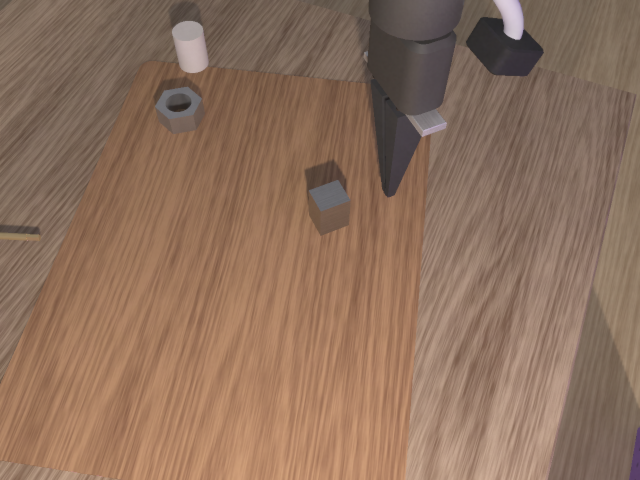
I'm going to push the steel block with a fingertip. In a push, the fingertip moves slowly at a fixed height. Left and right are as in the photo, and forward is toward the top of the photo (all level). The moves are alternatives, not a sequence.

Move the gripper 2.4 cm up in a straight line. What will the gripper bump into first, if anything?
Nothing

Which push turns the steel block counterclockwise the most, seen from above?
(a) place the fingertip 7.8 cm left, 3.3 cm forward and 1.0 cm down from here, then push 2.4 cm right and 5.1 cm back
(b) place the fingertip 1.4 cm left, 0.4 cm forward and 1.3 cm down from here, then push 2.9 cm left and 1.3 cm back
(a)

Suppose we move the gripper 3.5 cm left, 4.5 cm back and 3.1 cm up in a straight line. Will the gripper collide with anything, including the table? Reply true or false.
false
